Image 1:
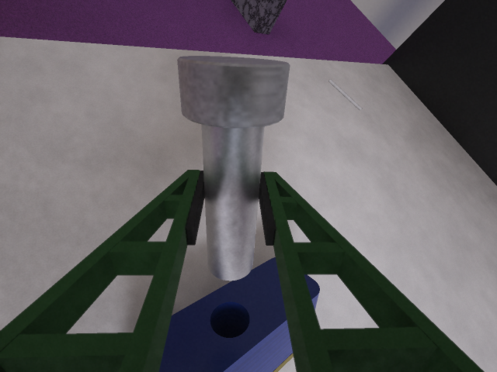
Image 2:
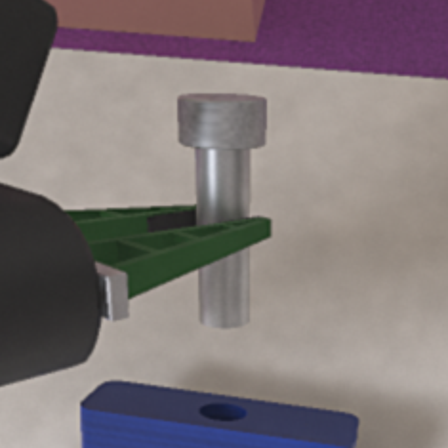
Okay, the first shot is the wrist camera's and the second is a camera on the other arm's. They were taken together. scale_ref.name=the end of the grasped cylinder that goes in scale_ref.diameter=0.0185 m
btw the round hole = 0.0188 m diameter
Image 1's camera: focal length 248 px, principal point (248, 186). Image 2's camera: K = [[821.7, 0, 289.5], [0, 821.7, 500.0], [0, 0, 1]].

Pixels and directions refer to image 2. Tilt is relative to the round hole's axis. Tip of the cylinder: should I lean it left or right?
Left.
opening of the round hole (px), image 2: (223, 411)
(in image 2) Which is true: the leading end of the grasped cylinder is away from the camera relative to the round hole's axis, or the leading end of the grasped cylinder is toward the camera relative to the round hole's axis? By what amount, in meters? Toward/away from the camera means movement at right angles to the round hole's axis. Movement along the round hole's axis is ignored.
toward, 0.0007 m
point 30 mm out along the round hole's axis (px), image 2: (227, 336)
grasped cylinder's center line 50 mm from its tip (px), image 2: (222, 175)
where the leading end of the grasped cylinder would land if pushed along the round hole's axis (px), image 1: (229, 321)
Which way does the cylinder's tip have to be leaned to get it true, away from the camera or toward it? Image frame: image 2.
Toward
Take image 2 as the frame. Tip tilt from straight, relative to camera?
3° away from the camera.
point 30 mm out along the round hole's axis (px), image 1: (231, 270)
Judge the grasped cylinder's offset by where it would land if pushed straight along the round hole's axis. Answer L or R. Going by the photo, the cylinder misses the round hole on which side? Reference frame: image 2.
L
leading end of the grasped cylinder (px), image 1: (230, 262)
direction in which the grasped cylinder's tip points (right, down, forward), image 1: [-0.05, 0.87, 0.50]
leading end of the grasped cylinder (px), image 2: (224, 320)
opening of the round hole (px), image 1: (230, 318)
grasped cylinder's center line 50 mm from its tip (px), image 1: (232, 146)
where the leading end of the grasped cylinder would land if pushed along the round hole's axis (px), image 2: (219, 412)
